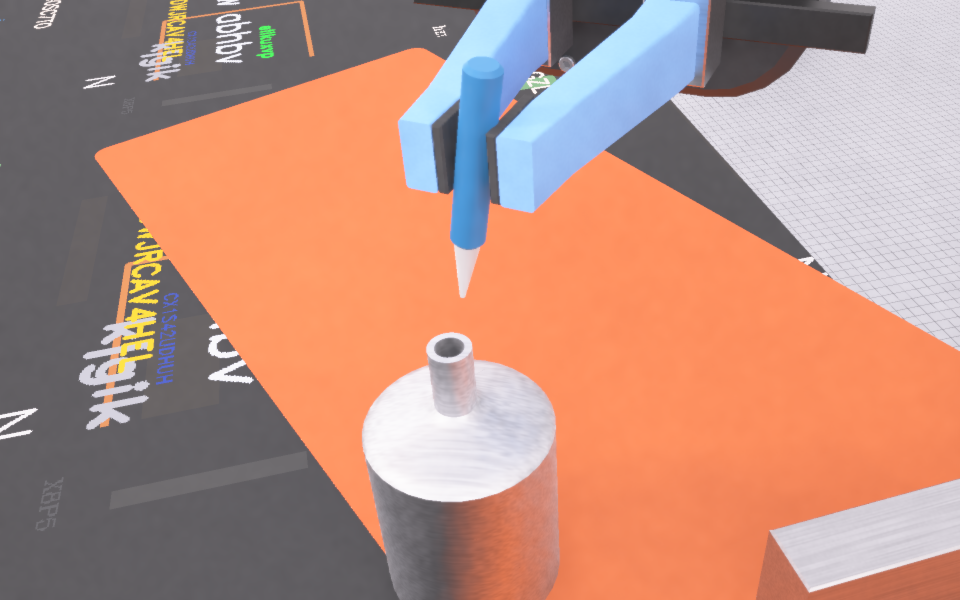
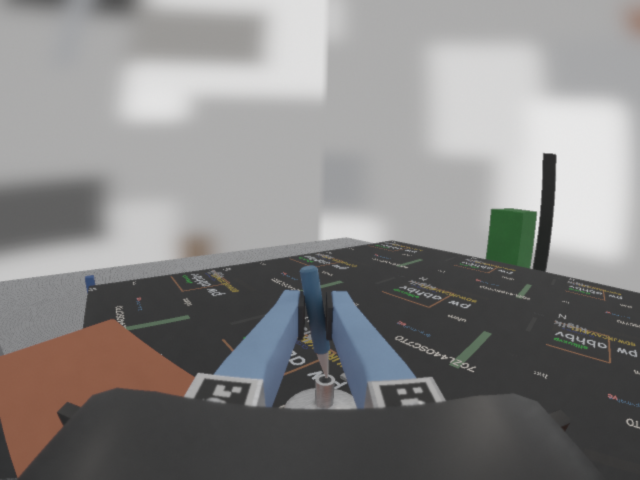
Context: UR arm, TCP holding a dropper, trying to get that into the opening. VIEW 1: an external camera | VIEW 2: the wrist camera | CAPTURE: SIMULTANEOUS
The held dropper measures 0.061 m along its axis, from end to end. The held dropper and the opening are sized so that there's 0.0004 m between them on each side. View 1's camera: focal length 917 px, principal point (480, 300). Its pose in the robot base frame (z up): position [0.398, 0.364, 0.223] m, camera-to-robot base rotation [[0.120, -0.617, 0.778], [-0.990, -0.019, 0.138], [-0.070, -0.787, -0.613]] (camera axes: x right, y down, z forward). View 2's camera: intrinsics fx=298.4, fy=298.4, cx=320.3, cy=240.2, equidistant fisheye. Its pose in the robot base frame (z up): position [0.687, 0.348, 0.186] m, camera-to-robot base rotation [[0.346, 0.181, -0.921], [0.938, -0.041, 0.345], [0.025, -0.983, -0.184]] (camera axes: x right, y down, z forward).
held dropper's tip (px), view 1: (462, 296)
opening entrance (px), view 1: (449, 347)
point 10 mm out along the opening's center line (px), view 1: (445, 314)
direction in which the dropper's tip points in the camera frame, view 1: [-0.08, 0.74, 0.67]
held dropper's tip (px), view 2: (326, 377)
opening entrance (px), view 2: (325, 379)
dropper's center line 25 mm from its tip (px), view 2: (319, 337)
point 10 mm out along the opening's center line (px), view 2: (325, 365)
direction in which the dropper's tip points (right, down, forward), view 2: [0.14, 0.97, 0.18]
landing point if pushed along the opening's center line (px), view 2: (326, 389)
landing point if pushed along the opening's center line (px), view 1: (465, 323)

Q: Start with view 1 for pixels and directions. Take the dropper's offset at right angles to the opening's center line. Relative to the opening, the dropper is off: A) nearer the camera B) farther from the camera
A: B

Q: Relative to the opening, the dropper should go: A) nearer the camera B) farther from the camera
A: A

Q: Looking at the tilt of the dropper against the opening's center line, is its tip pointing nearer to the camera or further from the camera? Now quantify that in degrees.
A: 5.3° further

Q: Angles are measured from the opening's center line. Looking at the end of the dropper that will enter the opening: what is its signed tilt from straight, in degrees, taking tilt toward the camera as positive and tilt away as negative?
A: -5.3°

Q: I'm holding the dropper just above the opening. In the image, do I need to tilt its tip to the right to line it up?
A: Yes

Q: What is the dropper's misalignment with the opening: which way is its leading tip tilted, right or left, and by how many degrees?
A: Left, 8.2 degrees

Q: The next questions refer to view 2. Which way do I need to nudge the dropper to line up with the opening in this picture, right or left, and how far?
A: Left, 0.9 mm

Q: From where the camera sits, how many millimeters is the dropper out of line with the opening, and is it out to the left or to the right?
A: 0.9 mm, to the right
